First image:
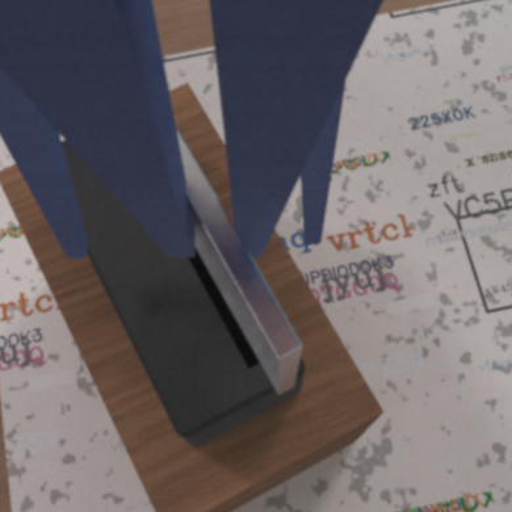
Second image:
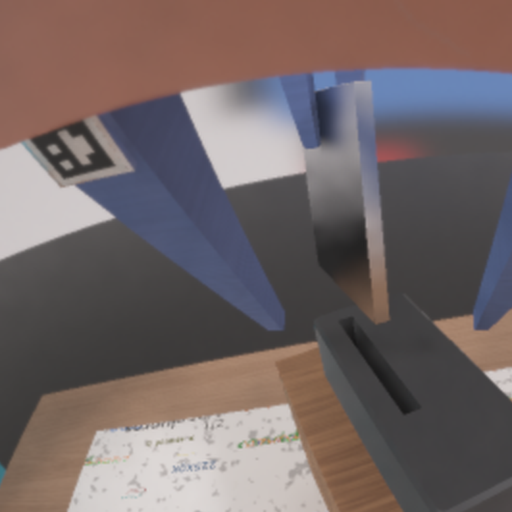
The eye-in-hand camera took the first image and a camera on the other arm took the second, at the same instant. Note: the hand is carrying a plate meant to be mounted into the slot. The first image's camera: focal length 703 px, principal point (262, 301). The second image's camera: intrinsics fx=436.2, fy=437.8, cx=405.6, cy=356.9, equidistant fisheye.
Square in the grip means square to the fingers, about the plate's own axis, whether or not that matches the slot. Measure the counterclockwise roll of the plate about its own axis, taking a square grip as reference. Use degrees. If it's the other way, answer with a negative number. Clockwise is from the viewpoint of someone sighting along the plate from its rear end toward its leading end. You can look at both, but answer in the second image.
29
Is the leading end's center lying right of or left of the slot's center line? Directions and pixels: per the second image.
Left
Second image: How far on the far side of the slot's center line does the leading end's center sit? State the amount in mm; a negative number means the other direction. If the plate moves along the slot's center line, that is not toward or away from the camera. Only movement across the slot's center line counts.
14
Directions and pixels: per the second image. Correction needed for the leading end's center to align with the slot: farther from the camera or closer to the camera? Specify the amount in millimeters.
Closer, 14 mm
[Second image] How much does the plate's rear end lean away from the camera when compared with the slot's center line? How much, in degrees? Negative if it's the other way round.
5
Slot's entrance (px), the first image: (211, 278)
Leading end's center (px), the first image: (232, 296)
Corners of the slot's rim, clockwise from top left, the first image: (158, 204), (176, 195), (267, 358), (248, 369)
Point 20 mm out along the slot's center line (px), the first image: (204, 255)
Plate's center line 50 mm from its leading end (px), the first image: (217, 240)
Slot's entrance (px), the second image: (373, 358)
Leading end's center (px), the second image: (348, 288)
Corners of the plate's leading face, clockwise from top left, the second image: (318, 265), (329, 263), (389, 320), (375, 325)
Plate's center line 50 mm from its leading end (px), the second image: (332, 147)
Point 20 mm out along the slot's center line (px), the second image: (367, 311)
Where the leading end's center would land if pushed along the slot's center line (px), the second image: (355, 338)
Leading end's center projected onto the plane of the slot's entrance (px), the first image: (237, 318)
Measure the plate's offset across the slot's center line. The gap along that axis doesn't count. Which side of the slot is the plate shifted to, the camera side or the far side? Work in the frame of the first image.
The camera side, 14 mm.
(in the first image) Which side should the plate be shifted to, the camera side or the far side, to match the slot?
The far side, 14 mm.
